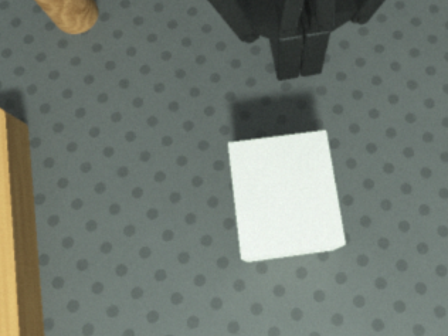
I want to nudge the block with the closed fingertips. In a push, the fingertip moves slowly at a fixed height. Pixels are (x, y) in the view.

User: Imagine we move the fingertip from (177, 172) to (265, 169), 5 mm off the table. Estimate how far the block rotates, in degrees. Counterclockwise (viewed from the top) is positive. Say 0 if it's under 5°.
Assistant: -33
